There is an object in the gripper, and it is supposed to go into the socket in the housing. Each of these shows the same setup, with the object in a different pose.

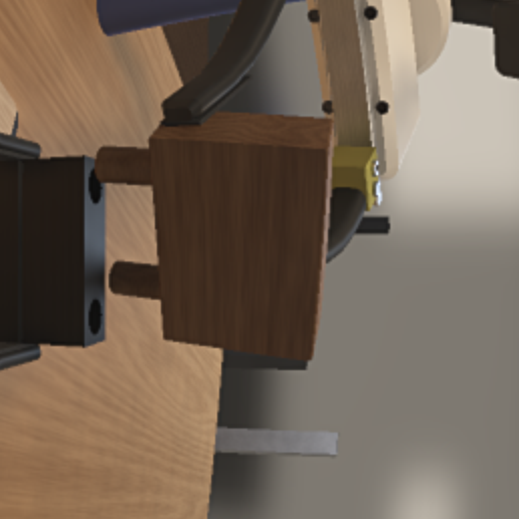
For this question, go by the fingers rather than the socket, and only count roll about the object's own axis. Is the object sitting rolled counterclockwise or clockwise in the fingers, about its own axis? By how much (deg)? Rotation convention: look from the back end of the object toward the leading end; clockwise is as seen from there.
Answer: 0°

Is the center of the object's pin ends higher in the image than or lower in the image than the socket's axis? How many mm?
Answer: 6 mm higher

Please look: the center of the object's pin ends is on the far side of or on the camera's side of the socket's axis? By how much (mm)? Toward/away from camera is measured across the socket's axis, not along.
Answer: 3 mm to the far side

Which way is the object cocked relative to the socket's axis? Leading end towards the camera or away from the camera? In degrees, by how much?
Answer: 1° away
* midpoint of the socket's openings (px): (95, 251)

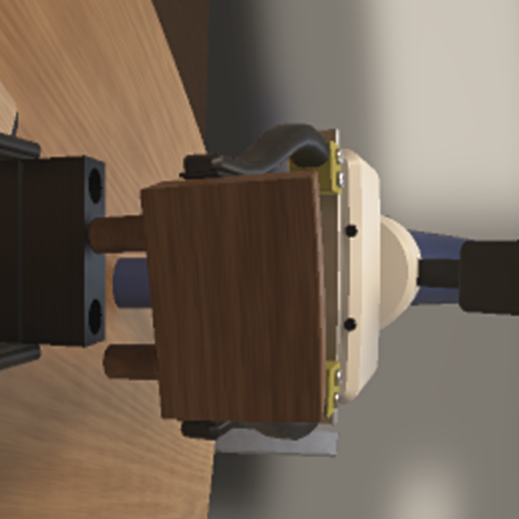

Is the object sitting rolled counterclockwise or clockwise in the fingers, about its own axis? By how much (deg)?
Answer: 11° counterclockwise

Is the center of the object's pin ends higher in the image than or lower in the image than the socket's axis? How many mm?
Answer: 10 mm lower

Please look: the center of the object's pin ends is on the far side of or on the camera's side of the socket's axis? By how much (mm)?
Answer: 1 mm to the far side

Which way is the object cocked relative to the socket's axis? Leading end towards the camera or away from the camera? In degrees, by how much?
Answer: 1° away
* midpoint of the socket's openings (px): (95, 251)

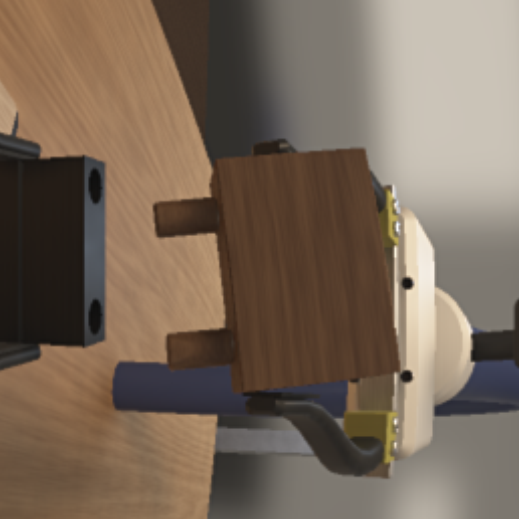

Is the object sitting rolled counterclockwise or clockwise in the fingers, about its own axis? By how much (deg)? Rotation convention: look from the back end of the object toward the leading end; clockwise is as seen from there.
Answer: 1° clockwise

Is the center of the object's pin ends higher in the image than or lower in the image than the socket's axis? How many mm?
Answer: 7 mm lower

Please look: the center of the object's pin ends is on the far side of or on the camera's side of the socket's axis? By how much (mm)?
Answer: 1 mm to the far side

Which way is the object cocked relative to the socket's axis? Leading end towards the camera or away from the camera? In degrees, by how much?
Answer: 18° towards
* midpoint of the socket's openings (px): (95, 251)

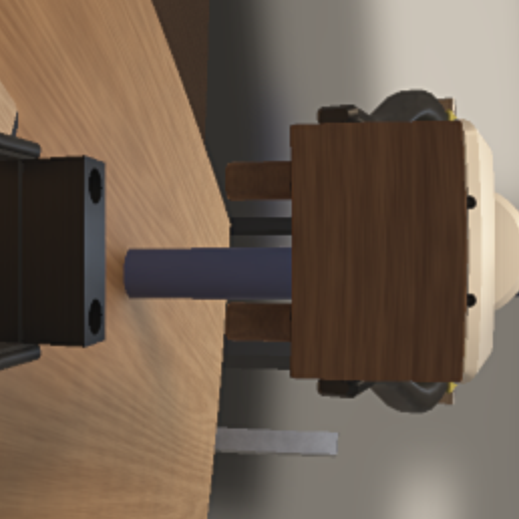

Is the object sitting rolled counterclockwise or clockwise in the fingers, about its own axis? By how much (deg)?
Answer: 0°

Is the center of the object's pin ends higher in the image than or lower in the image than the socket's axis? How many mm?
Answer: 0 mm

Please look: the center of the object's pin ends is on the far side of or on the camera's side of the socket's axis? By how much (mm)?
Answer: 0 mm

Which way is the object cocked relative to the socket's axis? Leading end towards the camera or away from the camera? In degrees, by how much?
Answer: 0°
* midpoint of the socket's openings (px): (95, 251)

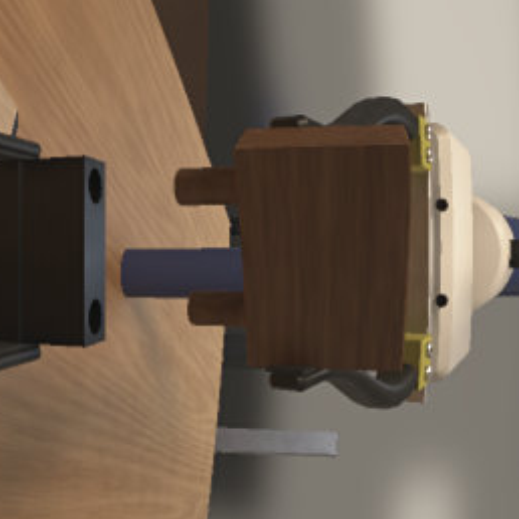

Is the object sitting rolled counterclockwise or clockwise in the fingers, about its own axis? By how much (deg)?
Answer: 24° counterclockwise

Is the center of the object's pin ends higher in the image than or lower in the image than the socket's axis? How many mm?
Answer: 0 mm

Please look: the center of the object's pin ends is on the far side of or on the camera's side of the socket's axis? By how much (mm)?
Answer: 6 mm to the far side

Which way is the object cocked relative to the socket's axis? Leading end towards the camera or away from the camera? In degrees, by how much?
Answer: 0°
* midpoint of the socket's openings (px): (95, 251)

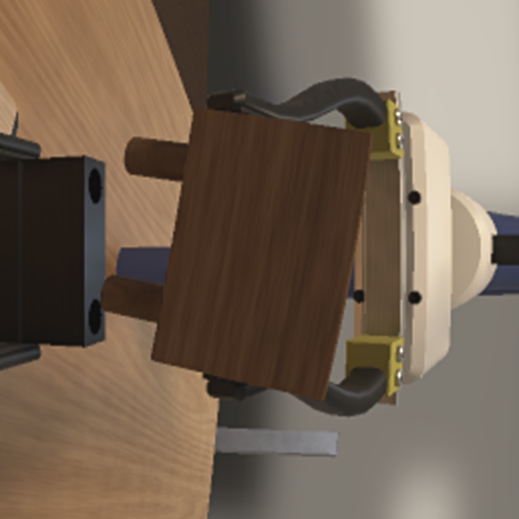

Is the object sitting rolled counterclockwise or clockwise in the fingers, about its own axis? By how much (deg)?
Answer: 0°

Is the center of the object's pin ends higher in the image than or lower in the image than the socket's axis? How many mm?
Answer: 6 mm higher

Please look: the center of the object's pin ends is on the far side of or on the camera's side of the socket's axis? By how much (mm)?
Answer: 7 mm to the camera's side

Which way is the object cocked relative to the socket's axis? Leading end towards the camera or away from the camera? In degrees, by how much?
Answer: 0°
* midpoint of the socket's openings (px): (95, 251)

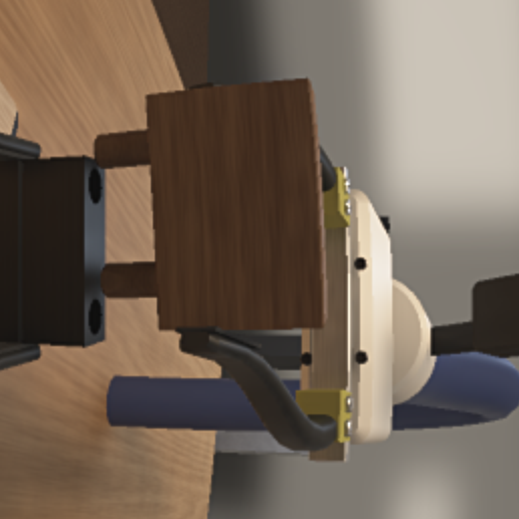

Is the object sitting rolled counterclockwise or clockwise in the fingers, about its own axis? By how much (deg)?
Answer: 17° counterclockwise

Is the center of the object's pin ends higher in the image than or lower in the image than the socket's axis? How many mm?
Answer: 7 mm higher

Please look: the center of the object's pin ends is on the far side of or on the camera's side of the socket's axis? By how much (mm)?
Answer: 2 mm to the far side

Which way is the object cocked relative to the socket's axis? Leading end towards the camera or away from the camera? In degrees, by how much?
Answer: 0°
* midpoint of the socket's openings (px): (95, 251)

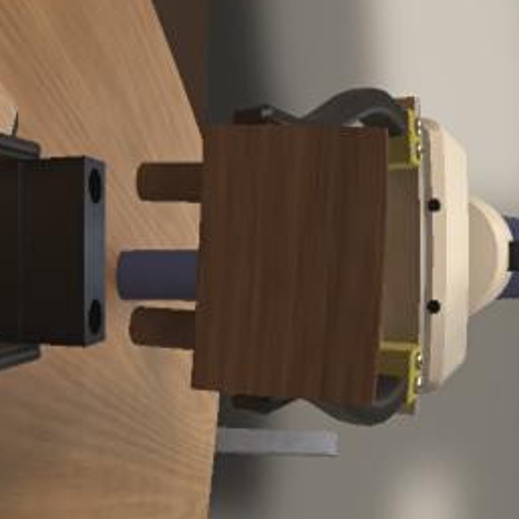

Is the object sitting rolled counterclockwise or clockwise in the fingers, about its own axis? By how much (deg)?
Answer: 0°

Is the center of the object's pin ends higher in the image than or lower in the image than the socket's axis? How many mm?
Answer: 0 mm

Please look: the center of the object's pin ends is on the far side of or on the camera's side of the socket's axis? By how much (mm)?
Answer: 10 mm to the camera's side

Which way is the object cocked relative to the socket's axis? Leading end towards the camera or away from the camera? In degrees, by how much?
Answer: 1° towards
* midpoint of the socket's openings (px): (95, 251)
